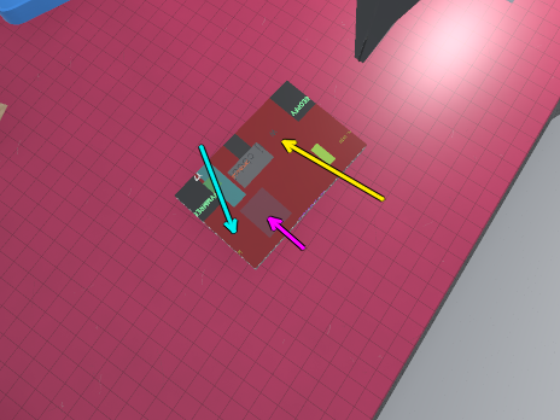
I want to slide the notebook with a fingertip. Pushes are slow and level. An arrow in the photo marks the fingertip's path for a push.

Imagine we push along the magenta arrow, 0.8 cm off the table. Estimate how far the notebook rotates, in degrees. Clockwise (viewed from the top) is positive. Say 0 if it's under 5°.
11
